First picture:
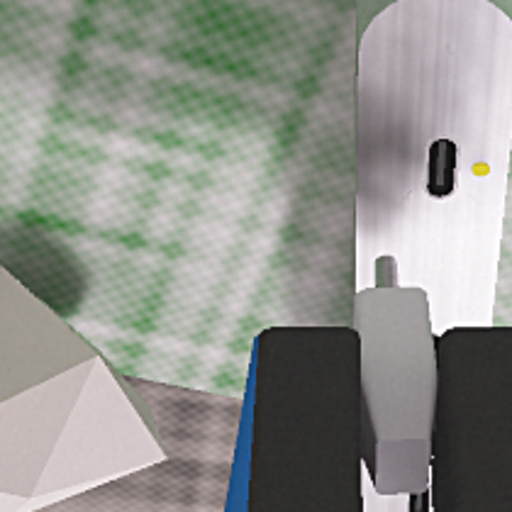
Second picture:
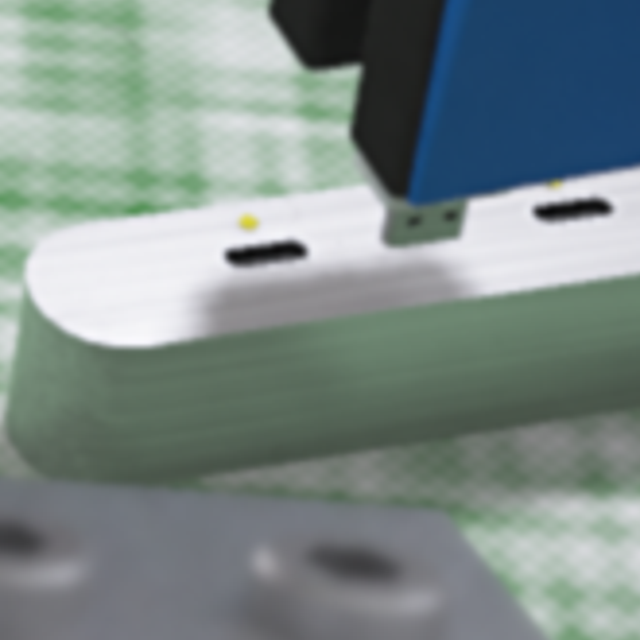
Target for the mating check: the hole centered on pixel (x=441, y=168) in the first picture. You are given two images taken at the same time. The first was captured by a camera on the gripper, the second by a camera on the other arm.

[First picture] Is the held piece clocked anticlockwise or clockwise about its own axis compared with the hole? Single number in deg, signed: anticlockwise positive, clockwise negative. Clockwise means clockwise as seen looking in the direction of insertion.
0

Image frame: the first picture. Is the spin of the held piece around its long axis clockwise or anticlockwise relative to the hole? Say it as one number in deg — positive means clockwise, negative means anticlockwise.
0

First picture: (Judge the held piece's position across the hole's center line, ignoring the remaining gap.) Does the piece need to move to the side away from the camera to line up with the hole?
No

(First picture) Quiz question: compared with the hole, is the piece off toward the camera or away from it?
Away from it

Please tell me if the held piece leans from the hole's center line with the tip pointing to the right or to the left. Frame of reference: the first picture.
left

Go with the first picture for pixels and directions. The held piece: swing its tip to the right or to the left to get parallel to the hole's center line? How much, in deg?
right, 3 degrees

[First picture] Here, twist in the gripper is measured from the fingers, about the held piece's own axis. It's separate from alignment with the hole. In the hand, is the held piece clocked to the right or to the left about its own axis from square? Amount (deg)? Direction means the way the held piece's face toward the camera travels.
0 degrees
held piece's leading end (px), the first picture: [384, 278]
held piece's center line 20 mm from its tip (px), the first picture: [398, 425]
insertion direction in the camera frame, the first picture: [0.00, -0.65, 0.76]
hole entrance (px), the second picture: [265, 253]
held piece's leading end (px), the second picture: [420, 238]
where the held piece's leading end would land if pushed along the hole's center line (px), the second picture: [409, 280]
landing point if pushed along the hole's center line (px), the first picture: [383, 243]

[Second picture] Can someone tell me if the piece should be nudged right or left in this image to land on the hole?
It should be nudged left.
